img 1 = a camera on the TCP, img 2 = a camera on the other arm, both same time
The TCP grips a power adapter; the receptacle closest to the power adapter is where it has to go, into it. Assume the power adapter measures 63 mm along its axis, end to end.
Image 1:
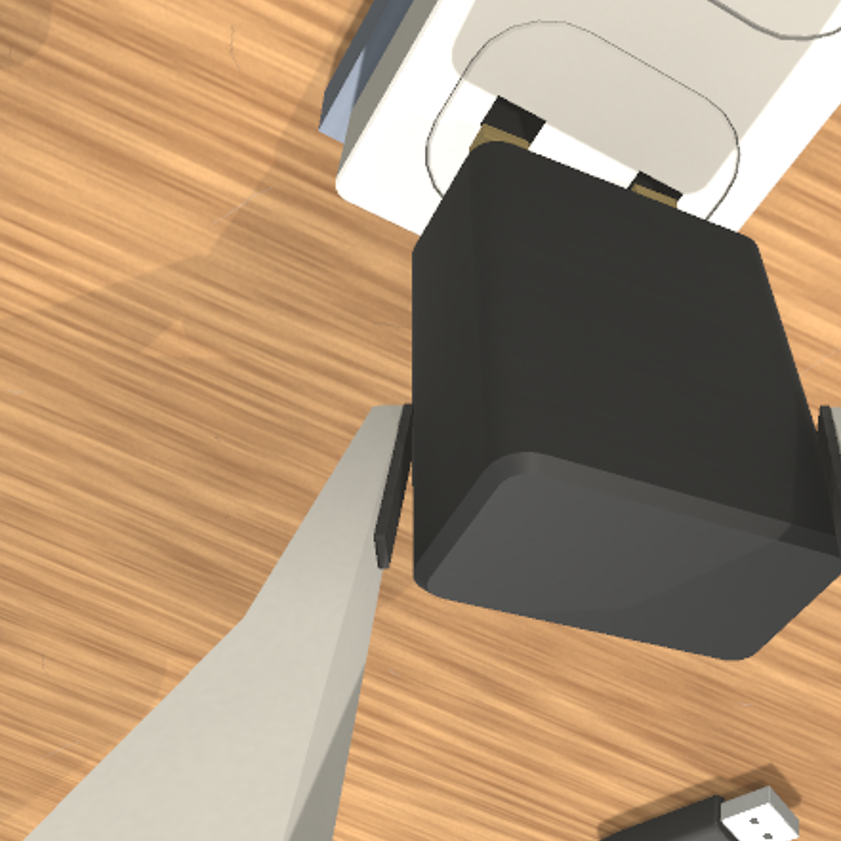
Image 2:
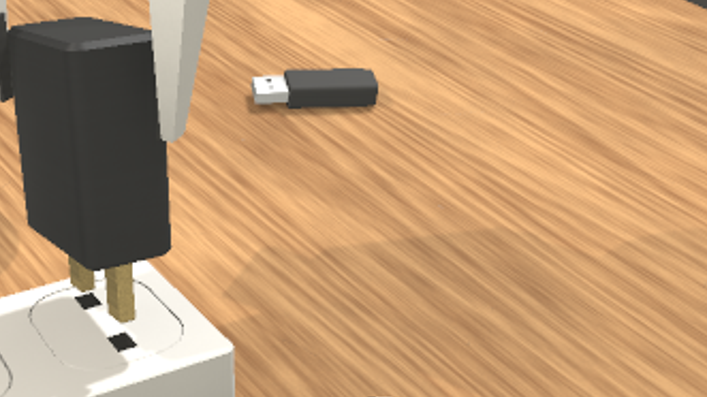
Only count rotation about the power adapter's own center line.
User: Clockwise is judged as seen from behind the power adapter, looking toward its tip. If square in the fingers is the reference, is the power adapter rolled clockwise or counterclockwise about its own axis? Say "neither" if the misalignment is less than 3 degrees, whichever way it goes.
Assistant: Clockwise
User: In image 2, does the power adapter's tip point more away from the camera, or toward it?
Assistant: Away
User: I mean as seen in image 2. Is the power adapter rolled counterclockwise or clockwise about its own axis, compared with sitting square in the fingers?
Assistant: Clockwise
